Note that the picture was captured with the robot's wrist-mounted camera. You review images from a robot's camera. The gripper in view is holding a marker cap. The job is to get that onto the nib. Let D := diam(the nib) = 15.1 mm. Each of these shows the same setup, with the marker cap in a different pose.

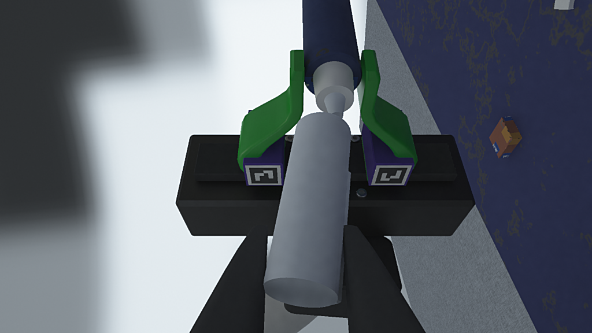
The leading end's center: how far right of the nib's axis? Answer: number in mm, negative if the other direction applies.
-4.8
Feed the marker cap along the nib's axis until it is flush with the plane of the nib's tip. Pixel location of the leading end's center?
[322, 117]

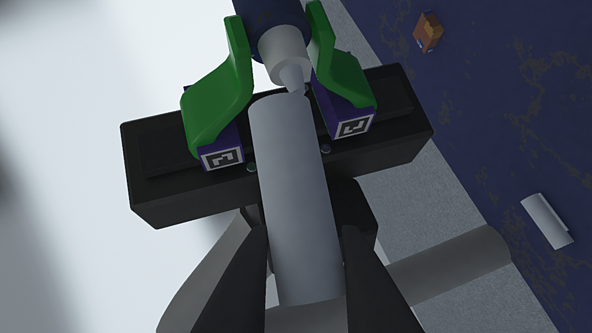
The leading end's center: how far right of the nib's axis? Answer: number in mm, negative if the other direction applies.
-6.8
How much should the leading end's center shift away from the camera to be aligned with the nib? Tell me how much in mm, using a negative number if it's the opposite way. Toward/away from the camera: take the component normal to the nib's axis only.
+1.9
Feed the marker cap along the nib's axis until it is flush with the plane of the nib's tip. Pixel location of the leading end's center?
[275, 97]

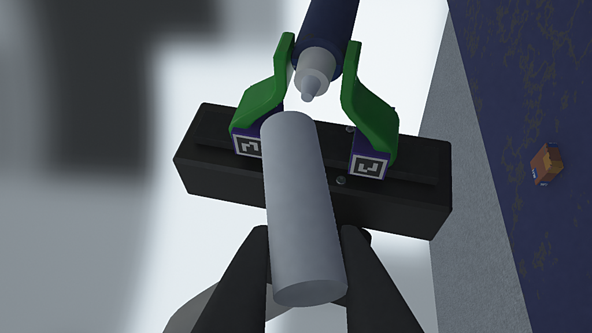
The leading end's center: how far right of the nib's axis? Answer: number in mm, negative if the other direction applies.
-2.9
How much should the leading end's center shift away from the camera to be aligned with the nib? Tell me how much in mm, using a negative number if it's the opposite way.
+2.1
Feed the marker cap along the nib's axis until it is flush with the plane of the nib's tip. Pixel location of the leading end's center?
[300, 91]

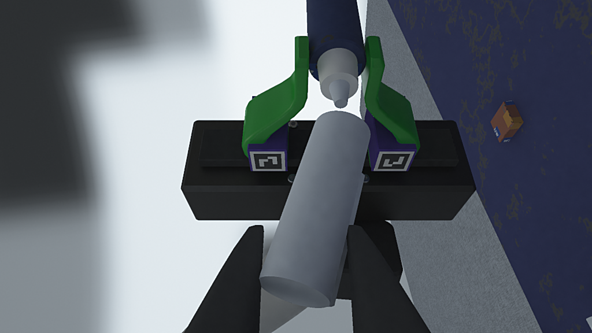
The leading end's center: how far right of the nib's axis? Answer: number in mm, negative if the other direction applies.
-0.4
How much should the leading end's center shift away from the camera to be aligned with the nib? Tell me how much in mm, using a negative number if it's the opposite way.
+0.4
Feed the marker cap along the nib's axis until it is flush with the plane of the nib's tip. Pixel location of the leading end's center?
[339, 103]

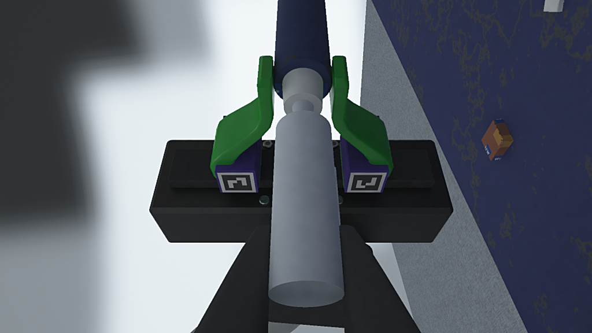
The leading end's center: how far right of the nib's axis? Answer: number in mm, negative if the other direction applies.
0.0
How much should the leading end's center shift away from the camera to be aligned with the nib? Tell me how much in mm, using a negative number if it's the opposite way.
0.0
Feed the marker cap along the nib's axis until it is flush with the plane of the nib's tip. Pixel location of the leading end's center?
[303, 124]

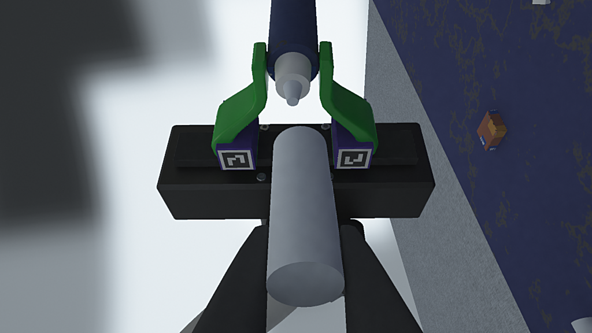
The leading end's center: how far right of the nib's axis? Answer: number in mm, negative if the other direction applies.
+2.6
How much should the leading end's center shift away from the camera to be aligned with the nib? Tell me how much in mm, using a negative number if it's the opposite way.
-2.1
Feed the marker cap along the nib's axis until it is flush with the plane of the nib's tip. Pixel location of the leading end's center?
[299, 106]

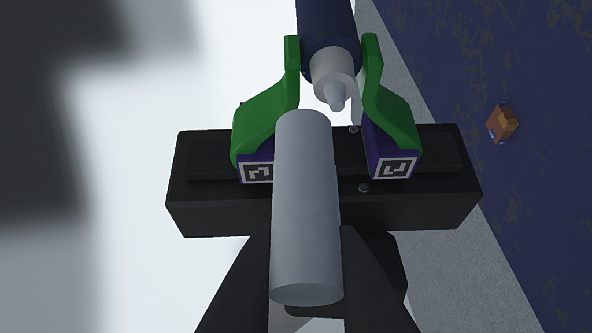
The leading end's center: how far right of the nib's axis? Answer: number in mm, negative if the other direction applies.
-11.4
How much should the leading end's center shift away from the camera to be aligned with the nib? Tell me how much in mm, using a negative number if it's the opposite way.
-7.1
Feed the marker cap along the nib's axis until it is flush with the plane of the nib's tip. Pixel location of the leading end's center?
[303, 126]

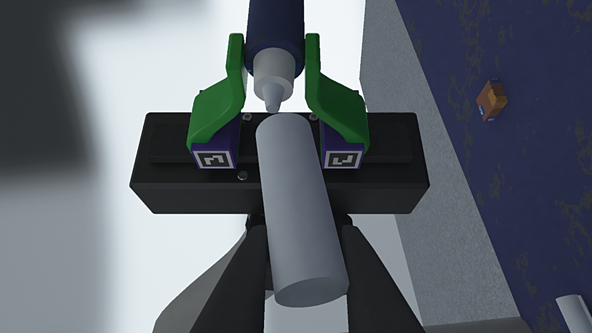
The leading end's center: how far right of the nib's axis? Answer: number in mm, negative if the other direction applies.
+3.8
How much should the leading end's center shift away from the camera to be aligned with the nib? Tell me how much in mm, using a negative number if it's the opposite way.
-4.4
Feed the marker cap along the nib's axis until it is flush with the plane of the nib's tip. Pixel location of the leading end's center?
[283, 117]
